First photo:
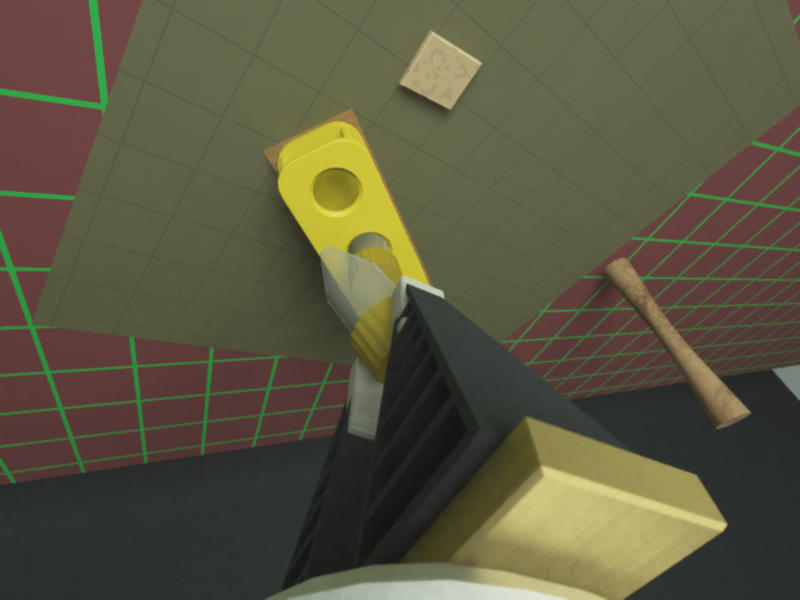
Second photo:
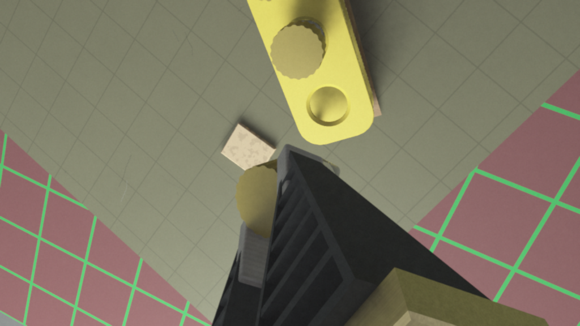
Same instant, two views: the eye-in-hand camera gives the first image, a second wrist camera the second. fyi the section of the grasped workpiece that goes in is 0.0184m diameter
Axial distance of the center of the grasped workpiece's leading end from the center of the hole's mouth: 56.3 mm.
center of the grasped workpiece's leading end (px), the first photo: (326, 252)
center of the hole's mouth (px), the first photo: (336, 193)
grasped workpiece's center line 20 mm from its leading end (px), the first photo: (359, 292)
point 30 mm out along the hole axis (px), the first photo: (344, 227)
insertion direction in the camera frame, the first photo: [-0.21, -0.61, 0.77]
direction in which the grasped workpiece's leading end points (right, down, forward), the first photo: [-0.58, -0.65, 0.49]
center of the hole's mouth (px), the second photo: (328, 105)
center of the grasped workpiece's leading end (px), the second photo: (334, 170)
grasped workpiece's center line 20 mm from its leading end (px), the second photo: (308, 182)
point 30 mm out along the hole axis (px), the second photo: (322, 128)
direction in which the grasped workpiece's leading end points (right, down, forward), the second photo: [0.55, -0.19, 0.81]
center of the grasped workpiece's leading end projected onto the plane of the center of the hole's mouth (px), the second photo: (343, 119)
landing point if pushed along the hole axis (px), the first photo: (315, 179)
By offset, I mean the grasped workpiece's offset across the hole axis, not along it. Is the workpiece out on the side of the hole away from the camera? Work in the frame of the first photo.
No
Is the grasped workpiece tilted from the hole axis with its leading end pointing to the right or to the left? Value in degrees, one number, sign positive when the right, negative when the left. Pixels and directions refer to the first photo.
-22.6
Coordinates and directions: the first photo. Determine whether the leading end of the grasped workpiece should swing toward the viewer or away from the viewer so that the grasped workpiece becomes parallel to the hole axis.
away
